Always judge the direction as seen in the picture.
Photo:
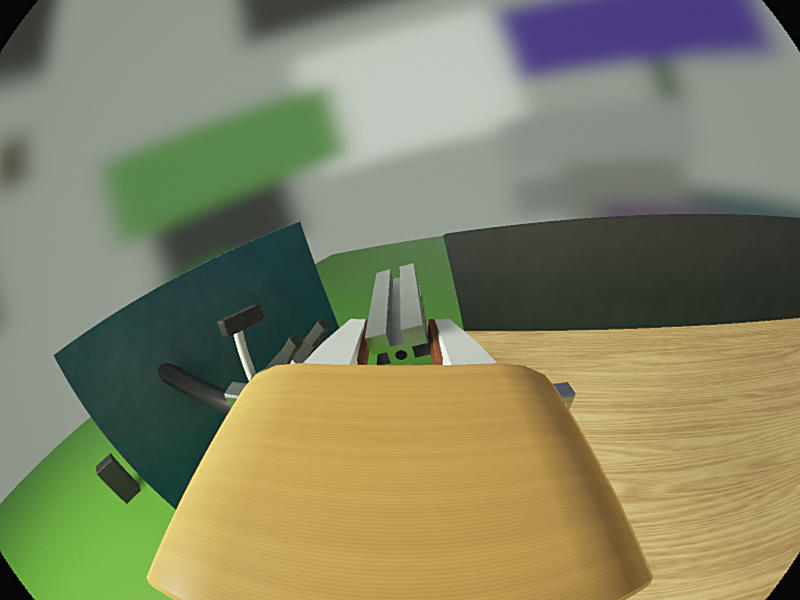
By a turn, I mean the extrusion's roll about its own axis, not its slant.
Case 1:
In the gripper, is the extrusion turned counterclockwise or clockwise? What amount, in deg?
15° counterclockwise
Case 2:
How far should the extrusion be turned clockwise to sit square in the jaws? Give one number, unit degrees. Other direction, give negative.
+15
